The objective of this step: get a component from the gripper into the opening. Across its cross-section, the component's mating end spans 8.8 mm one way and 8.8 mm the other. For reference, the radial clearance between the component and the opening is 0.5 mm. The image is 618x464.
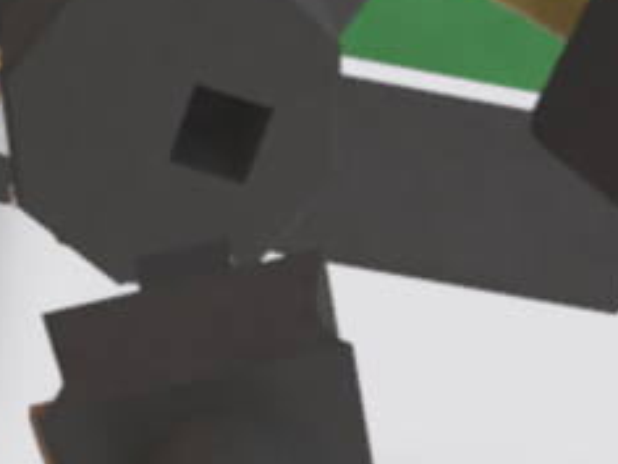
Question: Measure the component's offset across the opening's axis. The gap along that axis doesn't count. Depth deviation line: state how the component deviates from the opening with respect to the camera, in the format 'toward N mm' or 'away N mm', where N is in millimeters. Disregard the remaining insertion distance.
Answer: toward 3 mm

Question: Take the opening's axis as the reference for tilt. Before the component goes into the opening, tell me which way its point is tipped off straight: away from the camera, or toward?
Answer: Away

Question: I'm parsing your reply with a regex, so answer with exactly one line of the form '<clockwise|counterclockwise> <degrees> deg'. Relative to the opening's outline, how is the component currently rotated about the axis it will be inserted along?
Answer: counterclockwise 32 deg

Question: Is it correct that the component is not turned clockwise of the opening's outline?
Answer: Yes

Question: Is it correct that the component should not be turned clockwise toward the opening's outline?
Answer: No

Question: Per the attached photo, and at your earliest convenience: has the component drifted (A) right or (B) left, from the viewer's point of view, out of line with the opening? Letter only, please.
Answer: B
